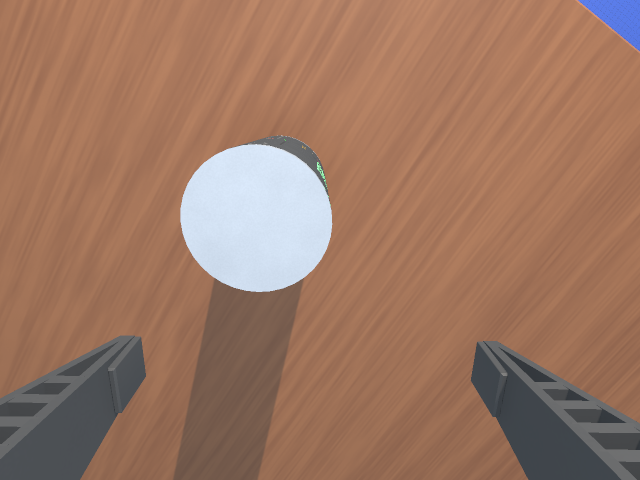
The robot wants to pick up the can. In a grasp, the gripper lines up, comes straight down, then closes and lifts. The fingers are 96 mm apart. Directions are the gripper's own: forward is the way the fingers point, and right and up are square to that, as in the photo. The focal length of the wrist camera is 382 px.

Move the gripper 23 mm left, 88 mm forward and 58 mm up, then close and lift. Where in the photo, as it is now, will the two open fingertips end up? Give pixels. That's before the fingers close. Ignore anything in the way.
(161, 136) and (367, 142)

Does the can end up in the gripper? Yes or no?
No

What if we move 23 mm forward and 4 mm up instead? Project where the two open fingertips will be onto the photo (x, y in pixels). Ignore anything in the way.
(171, 306) and (449, 311)

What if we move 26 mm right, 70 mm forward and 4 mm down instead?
(264, 277) and (467, 281)

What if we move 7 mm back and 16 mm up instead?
(127, 318) and (491, 324)
